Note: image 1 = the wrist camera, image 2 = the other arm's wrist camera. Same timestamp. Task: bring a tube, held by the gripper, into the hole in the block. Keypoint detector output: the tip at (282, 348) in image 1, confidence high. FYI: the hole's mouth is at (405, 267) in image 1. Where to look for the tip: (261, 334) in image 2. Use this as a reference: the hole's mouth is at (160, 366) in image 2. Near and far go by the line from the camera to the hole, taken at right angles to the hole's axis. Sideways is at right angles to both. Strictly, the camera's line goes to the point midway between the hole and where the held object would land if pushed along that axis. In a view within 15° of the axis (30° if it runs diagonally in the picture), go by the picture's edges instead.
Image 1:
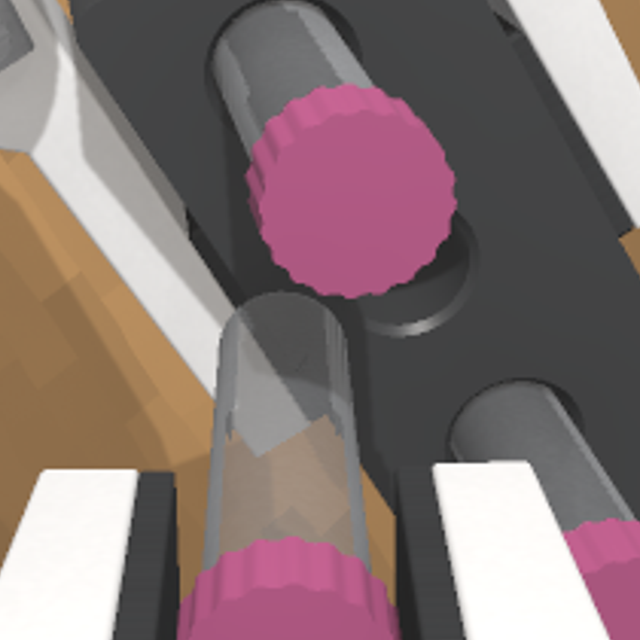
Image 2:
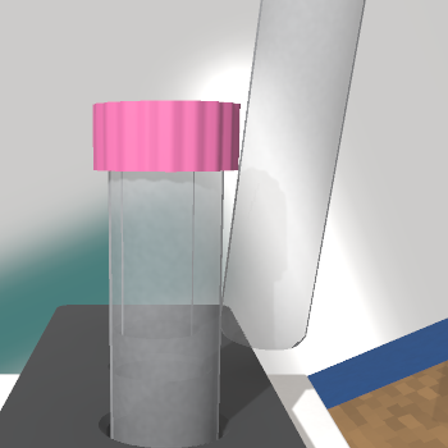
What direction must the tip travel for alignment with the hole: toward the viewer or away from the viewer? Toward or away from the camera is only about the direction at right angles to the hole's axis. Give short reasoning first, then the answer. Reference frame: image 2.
Image 2: tip at (261, 334), hole at (160, 366)
Image 1: tip at (282, 348), hole at (405, 267)
Let g be the gap along the axis, d the offset away from image 2's camera, and s the offset to the right in image 2
s ≈ 13.1 mm
In image 2 it looks 4.2 mm out along the axis: 0.96 g + 0.27 d - 0.02 s = 4.2
In image 1 it looks 0.9 mm out along the axis: 0.45 g + 0.89 d - 0.05 s = 0.9
Solving: g = 4.8 mm, d = -0.7 mm
=> Away

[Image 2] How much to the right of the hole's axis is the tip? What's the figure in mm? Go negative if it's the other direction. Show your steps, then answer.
Tip at (261, 334), hole at (160, 366)
Gap along the axis ≈ 4.8 mm
Pushed straight in, it lands at (260, 370)
Its miss has a component of 100.0 px to the right
Scale that way ≈ 7.61 px/mm
Offset = 100.0 / 7.61 = 13.1 mm
=> 13.1

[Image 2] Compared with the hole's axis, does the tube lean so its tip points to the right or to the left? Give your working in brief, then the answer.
Tip at (261, 334)
30 mm back along its center line: (298, 94)
If it were straight, that would be at (269, 93)
The difference has a component of 25.7 px to the right
At about 8.55 px/mm, that's 25.7 / 8.55 = 3.0 mm
Its back end leans asin(3.0 / 30) = 6° that way, so its tip points to the left
=> Left

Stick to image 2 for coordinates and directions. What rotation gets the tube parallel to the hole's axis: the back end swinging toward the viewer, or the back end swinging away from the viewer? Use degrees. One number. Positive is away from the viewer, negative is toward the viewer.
8

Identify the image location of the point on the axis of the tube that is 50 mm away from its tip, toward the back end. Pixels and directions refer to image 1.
(287, 624)

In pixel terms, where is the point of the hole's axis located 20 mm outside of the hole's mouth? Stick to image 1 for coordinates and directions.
(459, 362)

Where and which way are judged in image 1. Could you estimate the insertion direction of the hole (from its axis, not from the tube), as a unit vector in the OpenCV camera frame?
[-0.14, -0.39, 0.91]

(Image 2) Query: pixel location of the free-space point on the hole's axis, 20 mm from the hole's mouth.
(160, 215)

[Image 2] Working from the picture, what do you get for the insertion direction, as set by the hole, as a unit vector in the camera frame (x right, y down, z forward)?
[0.00, 0.98, 0.22]

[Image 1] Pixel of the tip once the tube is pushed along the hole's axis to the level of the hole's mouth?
(273, 325)
